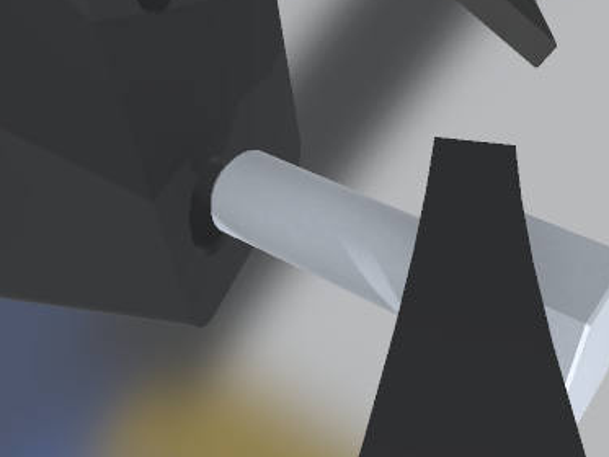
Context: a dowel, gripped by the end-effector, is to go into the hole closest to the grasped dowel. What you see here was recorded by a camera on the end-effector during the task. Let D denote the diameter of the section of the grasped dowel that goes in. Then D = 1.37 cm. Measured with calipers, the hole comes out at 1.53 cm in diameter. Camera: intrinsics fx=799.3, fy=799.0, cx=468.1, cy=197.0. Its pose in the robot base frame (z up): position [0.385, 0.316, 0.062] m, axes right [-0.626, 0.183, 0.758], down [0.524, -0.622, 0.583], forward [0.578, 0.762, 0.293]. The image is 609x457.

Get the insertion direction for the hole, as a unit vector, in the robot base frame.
[0.64, 0.00, -0.77]
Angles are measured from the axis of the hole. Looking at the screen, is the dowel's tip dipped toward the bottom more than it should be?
No
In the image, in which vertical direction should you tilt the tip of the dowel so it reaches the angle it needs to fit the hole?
Down
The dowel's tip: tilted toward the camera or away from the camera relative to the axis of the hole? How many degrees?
Away, 14 degrees
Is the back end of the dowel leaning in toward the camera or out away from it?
toward
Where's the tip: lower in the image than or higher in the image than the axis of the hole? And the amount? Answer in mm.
Higher, 3 mm
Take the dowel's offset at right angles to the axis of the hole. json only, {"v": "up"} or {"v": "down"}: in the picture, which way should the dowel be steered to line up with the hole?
{"v": "down"}
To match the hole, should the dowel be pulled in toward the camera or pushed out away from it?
Pushed out
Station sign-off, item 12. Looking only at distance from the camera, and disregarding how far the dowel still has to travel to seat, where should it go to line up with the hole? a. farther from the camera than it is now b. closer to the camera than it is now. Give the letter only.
a
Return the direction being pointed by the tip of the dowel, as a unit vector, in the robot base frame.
[0.58, 0.34, -0.74]
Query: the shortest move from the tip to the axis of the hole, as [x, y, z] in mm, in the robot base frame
[6.3, 4.3, 5.2]
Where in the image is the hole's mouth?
(214, 205)
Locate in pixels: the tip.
(235, 188)
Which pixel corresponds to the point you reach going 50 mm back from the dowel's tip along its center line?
(520, 315)
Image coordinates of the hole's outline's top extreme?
(220, 160)
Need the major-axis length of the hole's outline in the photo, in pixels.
91 px
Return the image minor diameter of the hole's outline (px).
41 px
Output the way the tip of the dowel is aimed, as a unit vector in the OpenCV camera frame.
[-0.86, -0.34, 0.37]
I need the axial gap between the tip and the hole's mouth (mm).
7 mm
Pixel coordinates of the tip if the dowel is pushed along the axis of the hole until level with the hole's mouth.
(192, 183)
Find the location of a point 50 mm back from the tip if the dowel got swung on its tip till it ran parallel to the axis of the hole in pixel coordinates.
(556, 226)
